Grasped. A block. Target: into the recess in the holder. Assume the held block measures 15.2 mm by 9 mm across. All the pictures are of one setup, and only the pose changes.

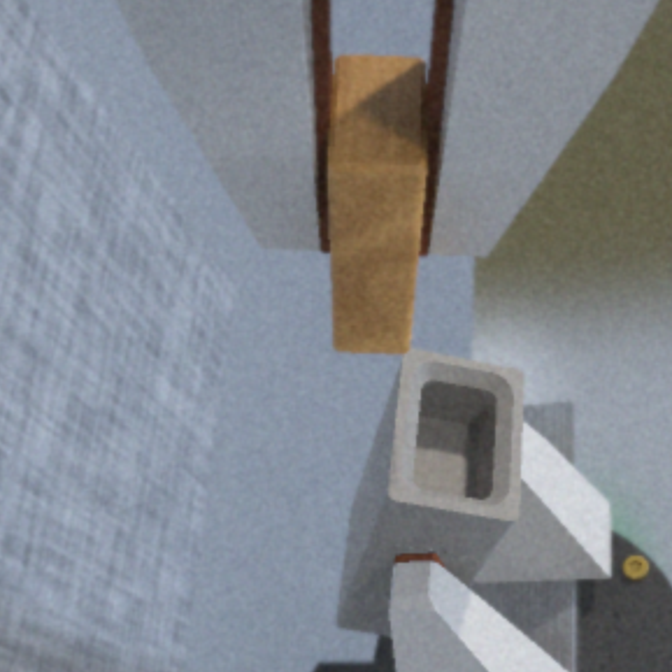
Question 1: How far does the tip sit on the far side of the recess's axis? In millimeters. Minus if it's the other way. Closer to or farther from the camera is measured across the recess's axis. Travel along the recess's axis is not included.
+5.4

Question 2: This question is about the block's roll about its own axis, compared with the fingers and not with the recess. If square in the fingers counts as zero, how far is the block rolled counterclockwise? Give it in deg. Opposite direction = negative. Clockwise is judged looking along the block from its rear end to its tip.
0.0

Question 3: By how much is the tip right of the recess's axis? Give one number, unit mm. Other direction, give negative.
-15.4

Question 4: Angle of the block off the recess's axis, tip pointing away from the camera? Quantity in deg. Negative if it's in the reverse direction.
+4.0

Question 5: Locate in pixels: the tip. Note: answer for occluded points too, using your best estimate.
x=372, y=302

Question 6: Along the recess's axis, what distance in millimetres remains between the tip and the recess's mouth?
11.3 mm

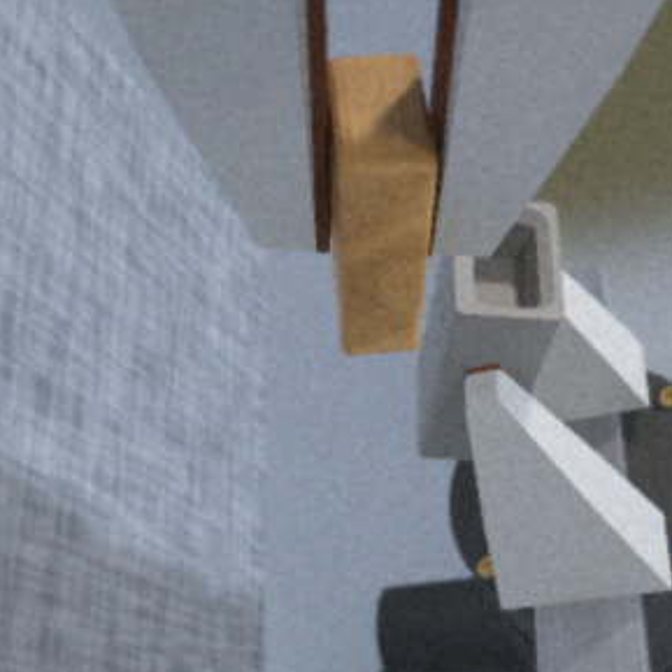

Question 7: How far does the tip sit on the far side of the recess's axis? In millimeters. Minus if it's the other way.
-30.0

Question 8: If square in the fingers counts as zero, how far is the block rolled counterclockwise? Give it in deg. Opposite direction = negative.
+7.5

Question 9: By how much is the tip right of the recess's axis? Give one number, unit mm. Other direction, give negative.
-16.0

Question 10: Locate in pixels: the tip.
x=373, y=303

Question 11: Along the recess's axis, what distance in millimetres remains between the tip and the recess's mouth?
21.2 mm

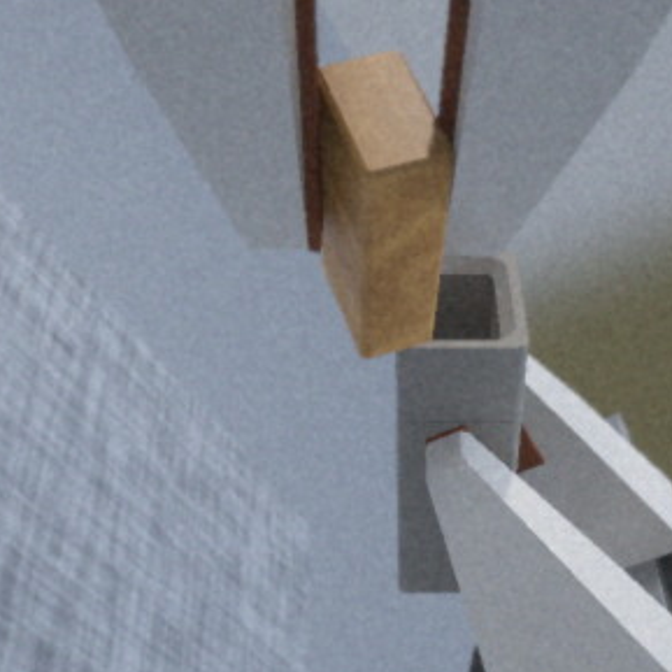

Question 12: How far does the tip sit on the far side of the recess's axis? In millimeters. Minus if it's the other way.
-10.2

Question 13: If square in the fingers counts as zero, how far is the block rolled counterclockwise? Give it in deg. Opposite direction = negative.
+21.4

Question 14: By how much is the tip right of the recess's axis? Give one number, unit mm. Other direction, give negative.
-10.3

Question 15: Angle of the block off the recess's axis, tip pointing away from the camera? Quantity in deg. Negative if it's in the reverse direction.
+20.1

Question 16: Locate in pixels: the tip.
x=376, y=303

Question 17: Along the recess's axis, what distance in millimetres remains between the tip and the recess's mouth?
5.6 mm

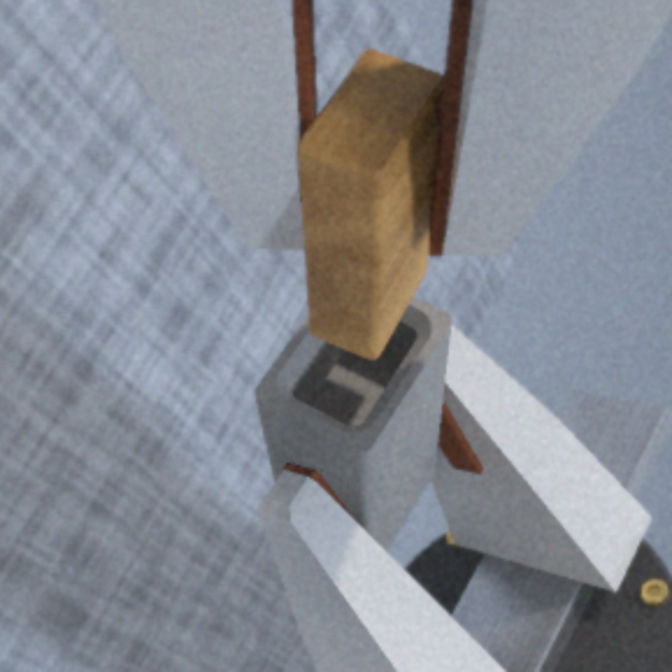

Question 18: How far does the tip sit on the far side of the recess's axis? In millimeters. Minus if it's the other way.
+2.9

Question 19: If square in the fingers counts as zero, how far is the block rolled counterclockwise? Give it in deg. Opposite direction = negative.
-24.0

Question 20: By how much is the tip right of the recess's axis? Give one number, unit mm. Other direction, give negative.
+1.9

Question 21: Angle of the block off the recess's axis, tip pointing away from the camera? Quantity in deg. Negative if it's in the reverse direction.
-1.9

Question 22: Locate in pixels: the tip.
x=369, y=302

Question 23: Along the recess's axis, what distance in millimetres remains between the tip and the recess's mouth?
7.2 mm

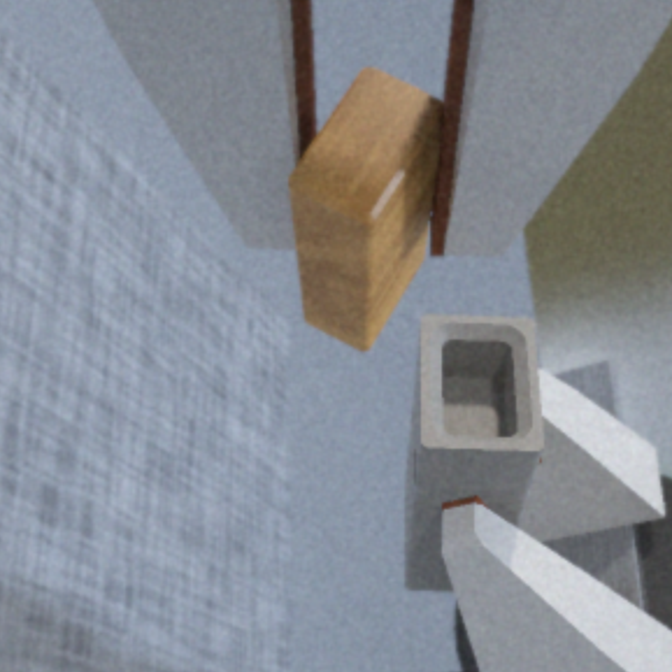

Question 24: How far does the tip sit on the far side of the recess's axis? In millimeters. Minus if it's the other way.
-2.6

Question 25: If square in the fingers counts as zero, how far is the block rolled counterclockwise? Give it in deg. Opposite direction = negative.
-27.4

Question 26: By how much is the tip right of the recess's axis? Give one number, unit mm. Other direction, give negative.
-16.0

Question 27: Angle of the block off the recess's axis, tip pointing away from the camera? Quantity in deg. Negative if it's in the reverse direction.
+14.3

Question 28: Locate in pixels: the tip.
x=364, y=288

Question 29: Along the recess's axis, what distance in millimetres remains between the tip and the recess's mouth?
19.5 mm

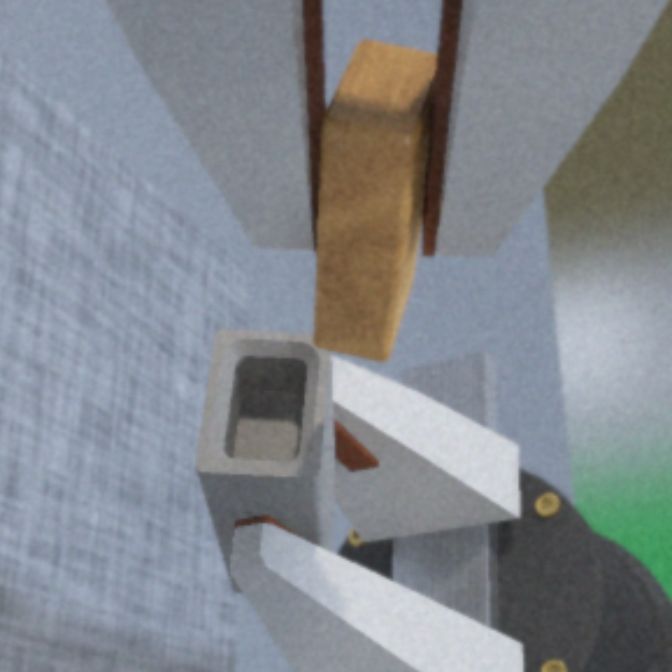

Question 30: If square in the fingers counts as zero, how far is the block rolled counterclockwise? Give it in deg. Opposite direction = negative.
-11.9

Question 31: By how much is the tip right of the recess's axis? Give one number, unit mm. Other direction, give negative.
+13.1

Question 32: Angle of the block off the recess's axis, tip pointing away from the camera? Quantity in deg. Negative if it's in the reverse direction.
-9.0

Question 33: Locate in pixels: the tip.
x=364, y=313

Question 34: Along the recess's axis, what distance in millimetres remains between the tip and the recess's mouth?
20.7 mm

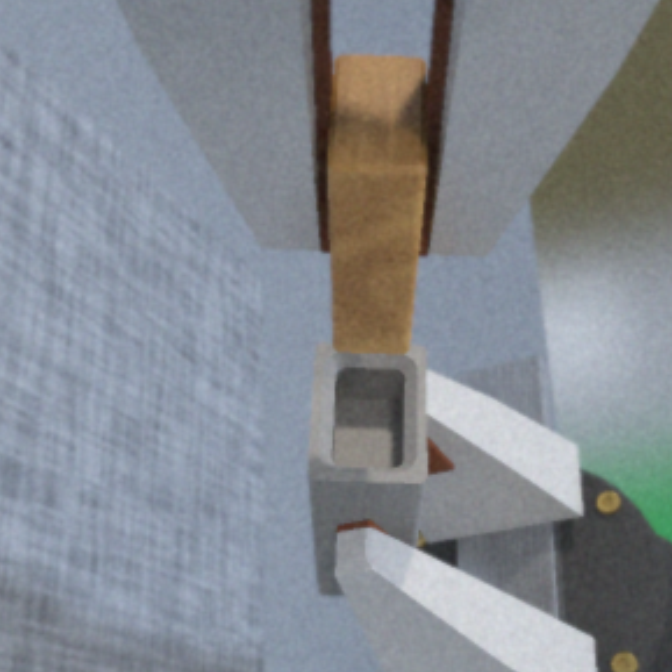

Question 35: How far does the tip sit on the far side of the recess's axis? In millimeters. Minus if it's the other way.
0.0

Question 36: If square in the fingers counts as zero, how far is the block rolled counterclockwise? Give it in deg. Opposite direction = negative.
0.0

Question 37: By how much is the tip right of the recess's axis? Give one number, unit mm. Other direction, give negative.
0.0

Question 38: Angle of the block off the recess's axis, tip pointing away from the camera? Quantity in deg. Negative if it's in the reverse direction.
0.0

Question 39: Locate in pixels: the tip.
x=372, y=302

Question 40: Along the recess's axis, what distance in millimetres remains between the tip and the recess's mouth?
25.5 mm

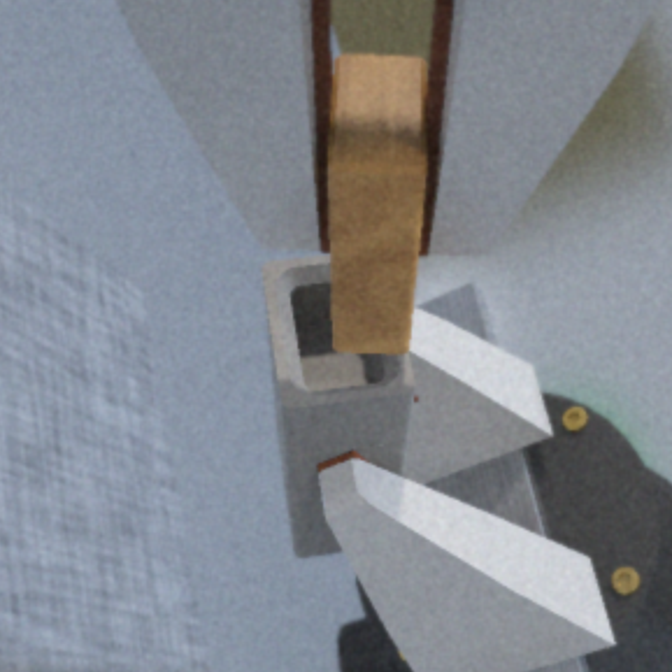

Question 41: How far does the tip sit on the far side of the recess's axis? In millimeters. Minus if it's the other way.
-1.3

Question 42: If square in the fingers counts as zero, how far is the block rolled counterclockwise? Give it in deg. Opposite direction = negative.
0.0

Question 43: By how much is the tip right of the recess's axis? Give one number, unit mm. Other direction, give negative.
+4.4

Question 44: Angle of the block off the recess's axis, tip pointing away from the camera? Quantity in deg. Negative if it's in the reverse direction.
+1.0

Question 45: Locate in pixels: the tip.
x=372, y=302

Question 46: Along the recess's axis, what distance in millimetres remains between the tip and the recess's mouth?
6.5 mm
